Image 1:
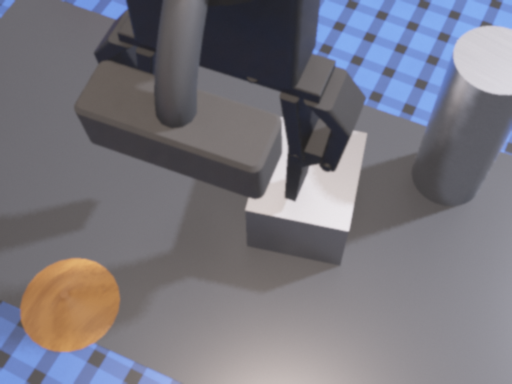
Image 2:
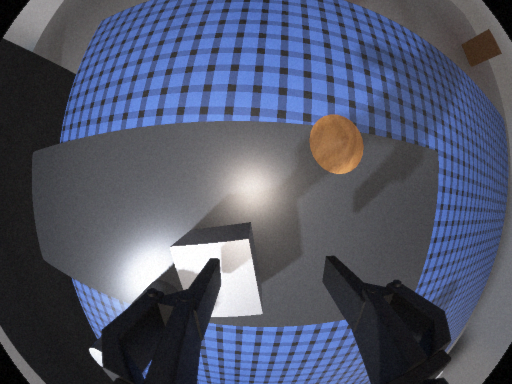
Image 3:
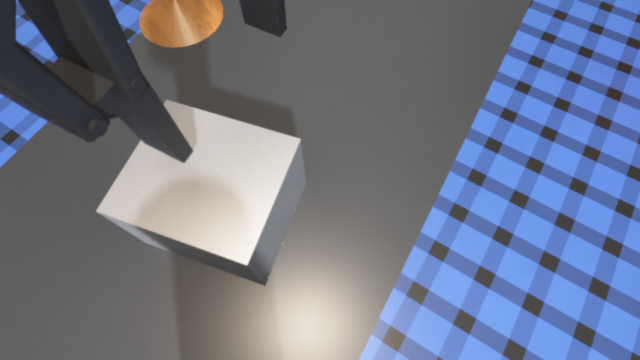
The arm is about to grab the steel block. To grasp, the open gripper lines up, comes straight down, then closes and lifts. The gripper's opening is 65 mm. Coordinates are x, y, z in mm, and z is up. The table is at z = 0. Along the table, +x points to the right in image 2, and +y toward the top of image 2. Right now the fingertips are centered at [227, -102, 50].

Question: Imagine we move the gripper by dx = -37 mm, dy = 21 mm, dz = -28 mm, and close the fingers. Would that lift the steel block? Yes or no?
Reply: No
